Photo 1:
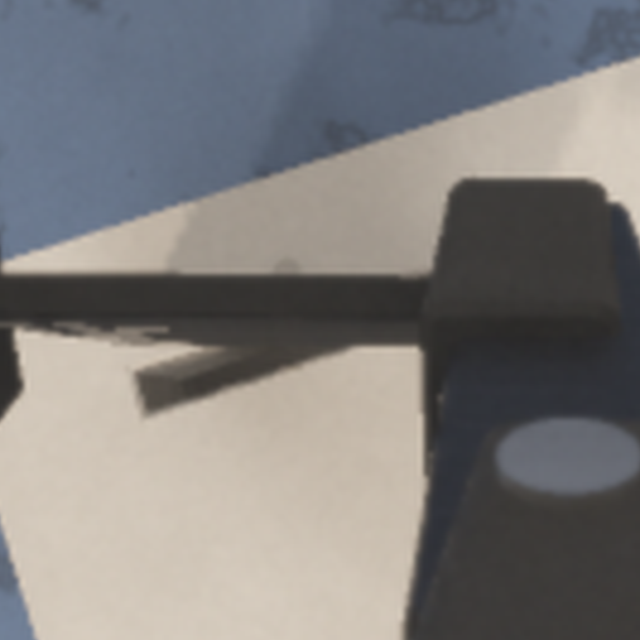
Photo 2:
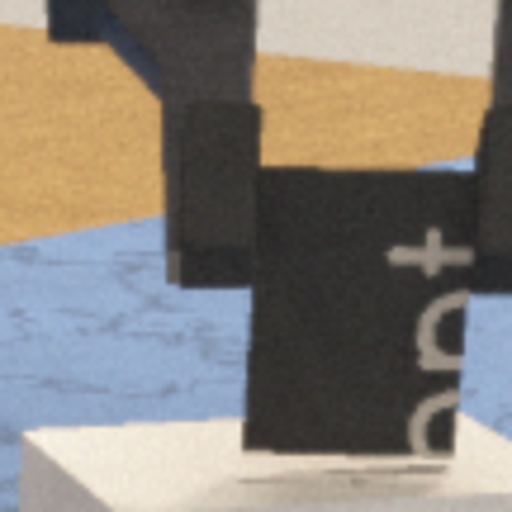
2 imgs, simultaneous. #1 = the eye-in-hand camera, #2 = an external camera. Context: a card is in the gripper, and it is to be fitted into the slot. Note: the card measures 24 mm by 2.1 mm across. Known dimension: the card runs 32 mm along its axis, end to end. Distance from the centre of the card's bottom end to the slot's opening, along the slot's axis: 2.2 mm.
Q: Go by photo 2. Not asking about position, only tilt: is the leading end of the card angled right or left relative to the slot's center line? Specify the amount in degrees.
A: 0 degrees

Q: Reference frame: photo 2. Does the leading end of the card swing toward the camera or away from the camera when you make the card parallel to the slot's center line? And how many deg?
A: Away, 2 degrees

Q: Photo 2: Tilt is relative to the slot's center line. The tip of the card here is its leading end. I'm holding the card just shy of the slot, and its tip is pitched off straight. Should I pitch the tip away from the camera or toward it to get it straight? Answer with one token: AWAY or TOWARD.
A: AWAY

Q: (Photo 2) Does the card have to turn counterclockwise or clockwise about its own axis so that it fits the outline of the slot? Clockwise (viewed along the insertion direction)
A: Counterclockwise
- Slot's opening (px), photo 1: [308, 335]
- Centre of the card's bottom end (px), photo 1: [303, 331]
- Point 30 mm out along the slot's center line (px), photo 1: [202, 281]
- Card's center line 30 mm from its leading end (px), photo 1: [185, 298]
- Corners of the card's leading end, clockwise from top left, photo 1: [130, 315], [473, 318], [472, 348], [129, 345]
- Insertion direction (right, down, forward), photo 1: [-0.06, 0.10, 0.99]
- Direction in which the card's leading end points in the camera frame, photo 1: [-0.06, 0.06, 1.00]
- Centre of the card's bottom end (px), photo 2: [346, 454]
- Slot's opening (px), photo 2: [345, 473]
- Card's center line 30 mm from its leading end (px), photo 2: [367, 187]
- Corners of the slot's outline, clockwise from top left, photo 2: [235, 476], [444, 464], [455, 471], [244, 483]
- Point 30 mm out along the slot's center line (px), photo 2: [364, 209]
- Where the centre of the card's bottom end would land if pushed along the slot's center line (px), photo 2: [345, 473]
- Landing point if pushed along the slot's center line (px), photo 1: [308, 334]

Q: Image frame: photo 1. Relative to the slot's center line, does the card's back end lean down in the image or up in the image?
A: Down
